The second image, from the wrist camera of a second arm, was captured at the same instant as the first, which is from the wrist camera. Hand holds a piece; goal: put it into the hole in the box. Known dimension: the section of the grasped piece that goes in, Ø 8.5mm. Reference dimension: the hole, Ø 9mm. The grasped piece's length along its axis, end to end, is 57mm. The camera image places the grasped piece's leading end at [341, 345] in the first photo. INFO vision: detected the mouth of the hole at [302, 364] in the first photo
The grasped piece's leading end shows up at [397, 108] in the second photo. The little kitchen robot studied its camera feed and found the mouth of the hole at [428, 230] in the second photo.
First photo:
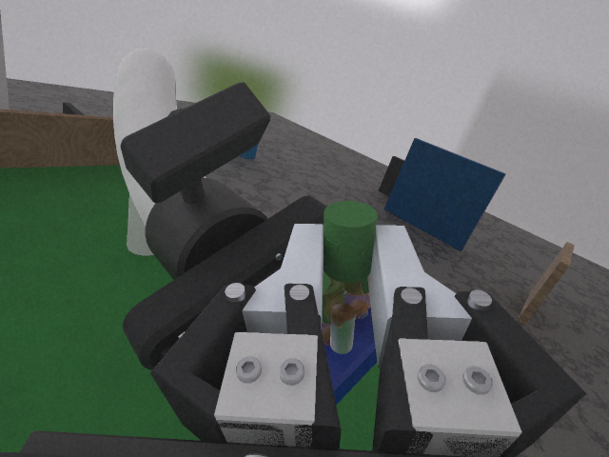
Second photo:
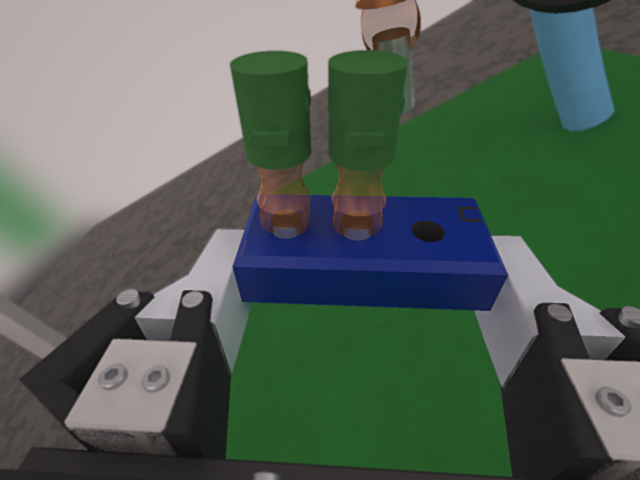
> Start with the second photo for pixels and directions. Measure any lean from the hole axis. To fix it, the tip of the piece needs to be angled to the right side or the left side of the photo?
It needs to be angled to the left side.

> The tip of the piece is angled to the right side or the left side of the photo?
It is angled to the right side.

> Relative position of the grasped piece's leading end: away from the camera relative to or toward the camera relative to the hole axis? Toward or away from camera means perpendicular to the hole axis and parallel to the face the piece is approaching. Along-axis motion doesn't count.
away

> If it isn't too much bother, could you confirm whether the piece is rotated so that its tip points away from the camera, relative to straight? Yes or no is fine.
Yes

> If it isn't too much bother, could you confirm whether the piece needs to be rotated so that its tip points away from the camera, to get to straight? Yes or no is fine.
No

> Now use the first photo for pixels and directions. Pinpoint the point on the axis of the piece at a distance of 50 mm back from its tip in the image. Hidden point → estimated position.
[348, 234]

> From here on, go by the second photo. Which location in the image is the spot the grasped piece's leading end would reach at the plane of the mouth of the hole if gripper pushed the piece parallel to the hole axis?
[386, 192]

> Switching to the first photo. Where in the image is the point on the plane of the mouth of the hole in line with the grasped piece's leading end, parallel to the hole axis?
[345, 376]

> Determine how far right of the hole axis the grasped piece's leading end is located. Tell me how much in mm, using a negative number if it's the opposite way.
17.5
